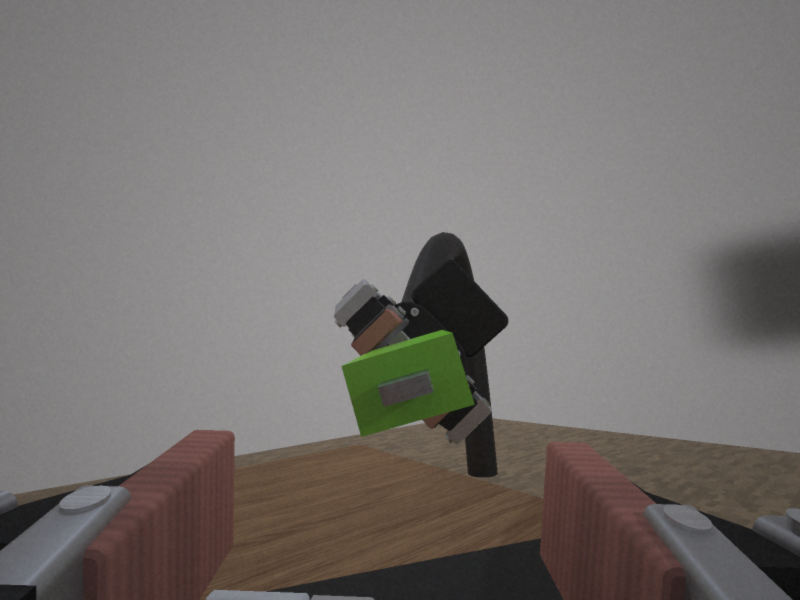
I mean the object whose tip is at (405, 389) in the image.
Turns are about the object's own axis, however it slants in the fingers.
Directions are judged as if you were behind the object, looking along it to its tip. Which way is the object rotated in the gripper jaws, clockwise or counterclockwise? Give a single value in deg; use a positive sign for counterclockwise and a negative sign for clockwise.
28

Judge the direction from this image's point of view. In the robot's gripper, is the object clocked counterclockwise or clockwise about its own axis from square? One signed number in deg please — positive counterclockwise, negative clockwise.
-28
